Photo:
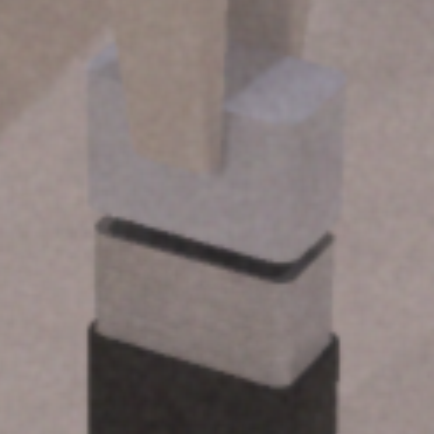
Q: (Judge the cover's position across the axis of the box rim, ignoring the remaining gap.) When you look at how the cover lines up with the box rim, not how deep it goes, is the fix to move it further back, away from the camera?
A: No
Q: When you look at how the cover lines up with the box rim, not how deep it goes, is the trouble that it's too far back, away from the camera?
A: Yes
